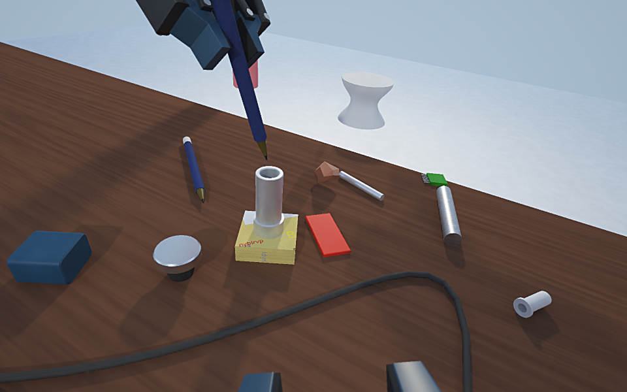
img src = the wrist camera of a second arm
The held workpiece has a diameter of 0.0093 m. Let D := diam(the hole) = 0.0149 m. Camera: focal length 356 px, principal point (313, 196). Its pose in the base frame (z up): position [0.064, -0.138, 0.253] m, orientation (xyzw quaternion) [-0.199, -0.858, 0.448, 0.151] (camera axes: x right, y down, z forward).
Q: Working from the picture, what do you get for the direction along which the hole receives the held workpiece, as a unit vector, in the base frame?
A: [0.00, 0.00, -1.00]
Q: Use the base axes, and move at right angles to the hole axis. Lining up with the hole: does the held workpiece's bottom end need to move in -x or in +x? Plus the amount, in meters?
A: 0.0013 m -x
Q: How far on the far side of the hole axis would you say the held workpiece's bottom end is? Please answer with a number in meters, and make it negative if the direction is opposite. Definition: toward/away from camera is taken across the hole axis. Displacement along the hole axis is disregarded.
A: 0.0019
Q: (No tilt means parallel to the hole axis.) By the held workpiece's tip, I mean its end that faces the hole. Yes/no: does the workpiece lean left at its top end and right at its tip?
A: yes
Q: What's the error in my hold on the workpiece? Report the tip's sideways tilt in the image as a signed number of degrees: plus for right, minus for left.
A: 12°
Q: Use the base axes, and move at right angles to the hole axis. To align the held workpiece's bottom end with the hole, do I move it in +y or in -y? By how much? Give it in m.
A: 0.0026 m +y
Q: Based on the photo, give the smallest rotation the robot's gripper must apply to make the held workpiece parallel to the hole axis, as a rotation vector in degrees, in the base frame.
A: [8, -17, 0]
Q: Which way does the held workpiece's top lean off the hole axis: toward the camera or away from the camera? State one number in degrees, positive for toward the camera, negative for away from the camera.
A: 14
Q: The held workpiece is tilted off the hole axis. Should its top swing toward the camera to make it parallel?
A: no
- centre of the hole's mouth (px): (269, 172)
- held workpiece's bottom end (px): (266, 159)
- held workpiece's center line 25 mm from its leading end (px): (259, 133)
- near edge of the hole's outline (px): (269, 177)
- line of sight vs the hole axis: 60 degrees
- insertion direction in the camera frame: [-0.08, 0.83, 0.55]
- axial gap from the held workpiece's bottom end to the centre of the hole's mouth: 0.0102 m
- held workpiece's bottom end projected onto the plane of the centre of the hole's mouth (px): (266, 171)
